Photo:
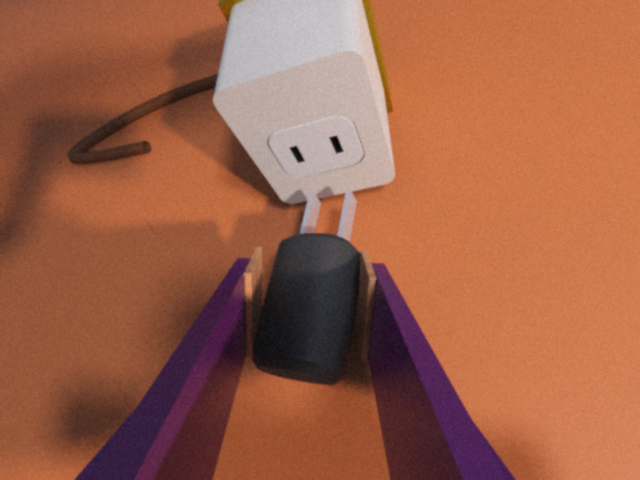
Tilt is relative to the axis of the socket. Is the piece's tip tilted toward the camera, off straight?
Yes.
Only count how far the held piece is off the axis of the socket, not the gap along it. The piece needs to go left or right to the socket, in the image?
Left
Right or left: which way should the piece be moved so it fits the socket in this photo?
left
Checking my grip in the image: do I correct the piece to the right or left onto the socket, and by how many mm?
Left, 5.0 mm
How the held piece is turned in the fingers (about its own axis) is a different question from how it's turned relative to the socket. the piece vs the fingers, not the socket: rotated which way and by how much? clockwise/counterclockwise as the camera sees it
counterclockwise, 24°
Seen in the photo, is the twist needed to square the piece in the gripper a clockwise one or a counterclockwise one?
It's a clockwise twist.
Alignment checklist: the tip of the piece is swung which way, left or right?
right
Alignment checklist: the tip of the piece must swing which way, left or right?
left
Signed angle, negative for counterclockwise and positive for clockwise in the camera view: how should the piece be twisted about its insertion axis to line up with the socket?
3°
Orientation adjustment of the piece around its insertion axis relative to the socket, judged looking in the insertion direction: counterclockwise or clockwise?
clockwise
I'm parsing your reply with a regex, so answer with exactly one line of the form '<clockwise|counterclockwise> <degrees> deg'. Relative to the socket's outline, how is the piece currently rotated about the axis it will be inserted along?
counterclockwise 3 deg
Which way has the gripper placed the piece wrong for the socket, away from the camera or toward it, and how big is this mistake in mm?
Away from the camera, 13.2 mm.
